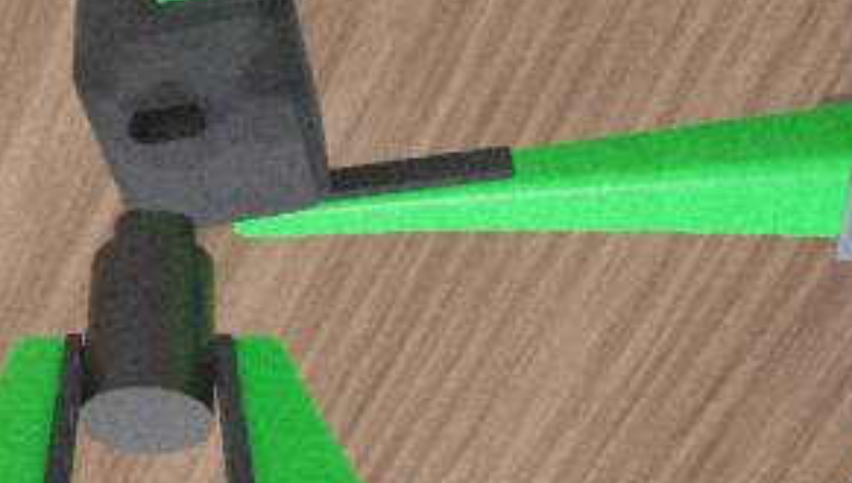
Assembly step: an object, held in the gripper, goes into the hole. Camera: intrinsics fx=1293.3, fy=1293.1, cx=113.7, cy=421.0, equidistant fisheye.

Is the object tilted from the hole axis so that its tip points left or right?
Right
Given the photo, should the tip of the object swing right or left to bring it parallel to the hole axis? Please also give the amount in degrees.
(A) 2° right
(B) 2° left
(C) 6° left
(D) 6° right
B
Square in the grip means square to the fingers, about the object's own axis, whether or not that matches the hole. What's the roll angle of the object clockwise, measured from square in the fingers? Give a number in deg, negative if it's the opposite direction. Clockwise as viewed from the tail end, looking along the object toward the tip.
4
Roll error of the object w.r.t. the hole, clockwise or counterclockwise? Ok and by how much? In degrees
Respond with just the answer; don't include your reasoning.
19° clockwise
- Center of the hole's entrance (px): (167, 124)
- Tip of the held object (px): (155, 225)
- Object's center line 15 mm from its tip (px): (150, 329)
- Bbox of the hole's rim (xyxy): [126, 104, 207, 144]
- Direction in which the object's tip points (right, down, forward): [0.05, -0.83, 0.55]
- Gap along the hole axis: 17 mm
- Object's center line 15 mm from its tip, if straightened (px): (155, 327)
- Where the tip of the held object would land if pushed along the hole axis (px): (154, 127)
